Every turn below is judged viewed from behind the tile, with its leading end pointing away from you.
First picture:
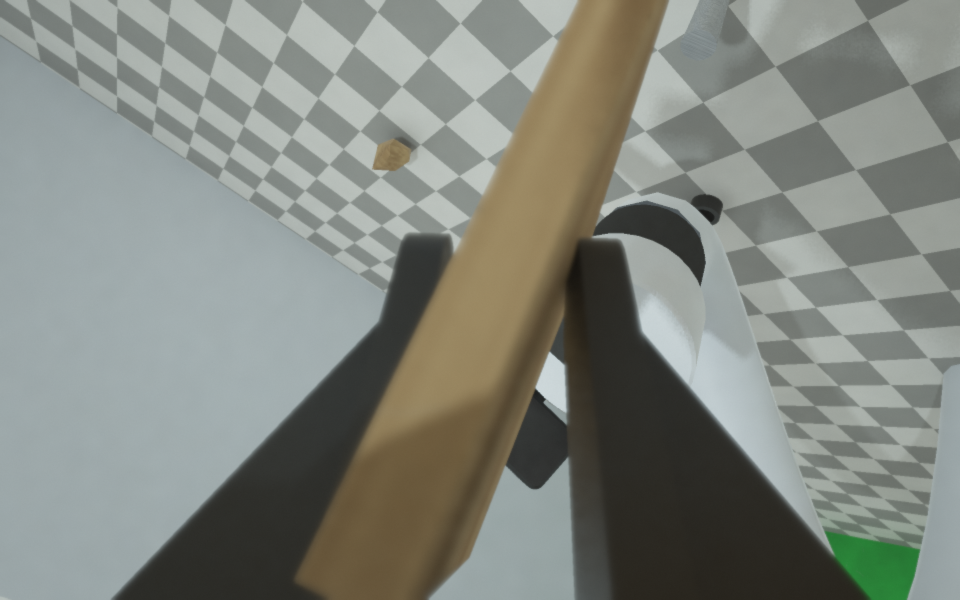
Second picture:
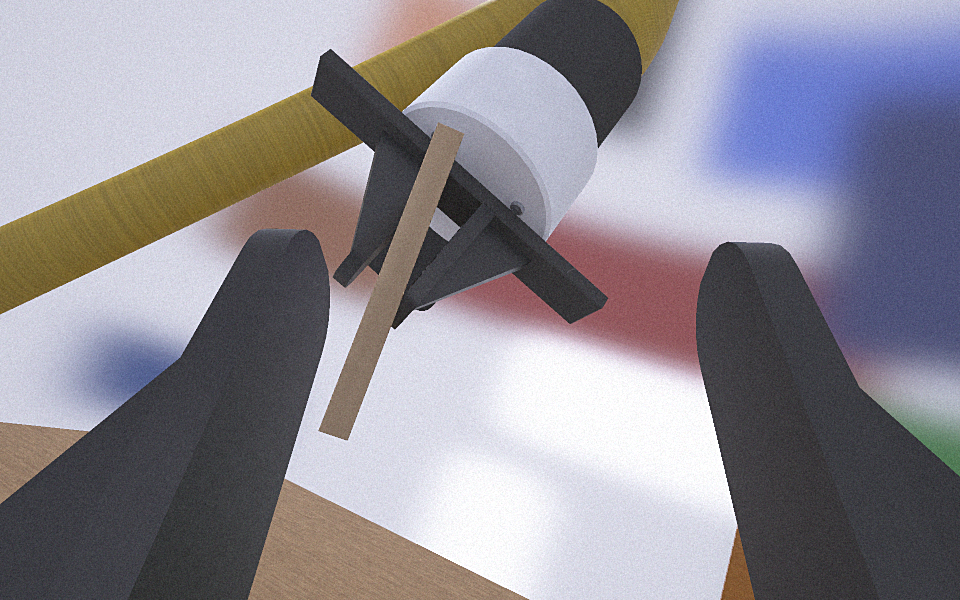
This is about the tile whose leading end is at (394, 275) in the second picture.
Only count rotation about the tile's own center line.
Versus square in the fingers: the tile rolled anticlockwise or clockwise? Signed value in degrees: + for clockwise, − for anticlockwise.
20
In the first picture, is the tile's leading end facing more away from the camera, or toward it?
Away
